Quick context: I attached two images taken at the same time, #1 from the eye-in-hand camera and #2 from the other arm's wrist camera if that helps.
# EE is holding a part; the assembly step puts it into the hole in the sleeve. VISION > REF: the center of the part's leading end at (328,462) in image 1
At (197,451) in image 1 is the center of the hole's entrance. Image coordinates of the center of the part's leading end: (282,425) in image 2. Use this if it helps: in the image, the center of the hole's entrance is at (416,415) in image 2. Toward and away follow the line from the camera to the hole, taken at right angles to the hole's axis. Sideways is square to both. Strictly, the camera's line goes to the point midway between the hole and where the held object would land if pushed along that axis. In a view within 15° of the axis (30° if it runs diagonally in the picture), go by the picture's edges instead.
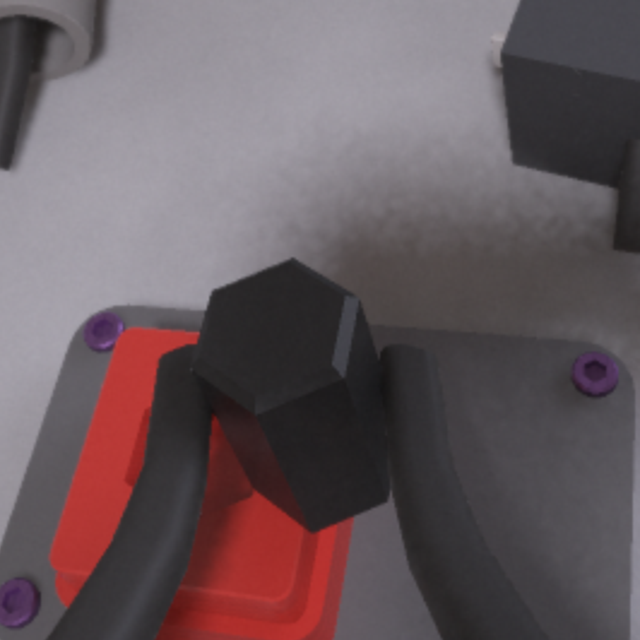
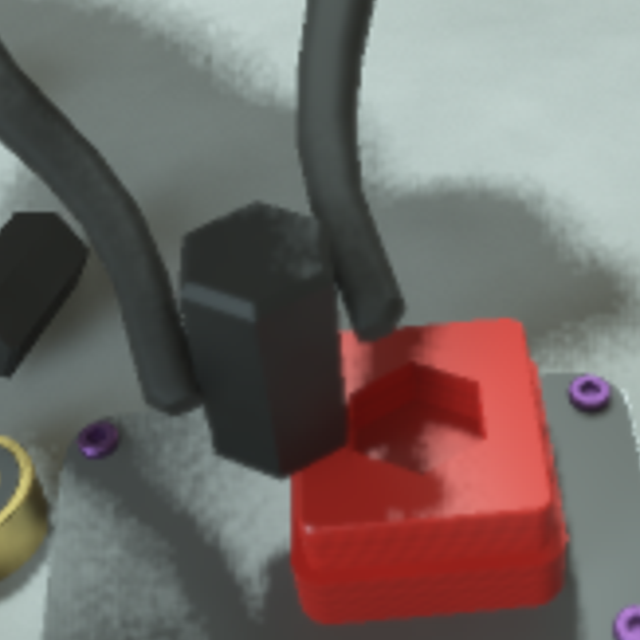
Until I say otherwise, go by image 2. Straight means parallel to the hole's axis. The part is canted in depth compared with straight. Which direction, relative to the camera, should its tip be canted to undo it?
Toward the camera
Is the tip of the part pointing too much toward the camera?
No
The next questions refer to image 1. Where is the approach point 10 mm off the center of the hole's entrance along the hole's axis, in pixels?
(176,415)
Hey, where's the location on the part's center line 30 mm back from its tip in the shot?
(273,328)
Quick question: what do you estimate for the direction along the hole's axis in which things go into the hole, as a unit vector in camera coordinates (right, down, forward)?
[0.18, 0.64, 0.75]
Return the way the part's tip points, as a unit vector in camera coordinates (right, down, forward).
[0.21, 0.67, 0.71]
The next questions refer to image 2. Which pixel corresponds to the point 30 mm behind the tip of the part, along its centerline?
(255,253)
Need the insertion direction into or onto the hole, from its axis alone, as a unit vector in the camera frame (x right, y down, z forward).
[0.02, 0.55, 0.83]
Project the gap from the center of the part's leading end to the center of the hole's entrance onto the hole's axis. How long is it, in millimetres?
0.6 mm
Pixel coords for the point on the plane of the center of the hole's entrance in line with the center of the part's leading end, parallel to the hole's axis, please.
(282,429)
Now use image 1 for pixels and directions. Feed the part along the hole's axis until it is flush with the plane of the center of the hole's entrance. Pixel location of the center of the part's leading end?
(329,464)
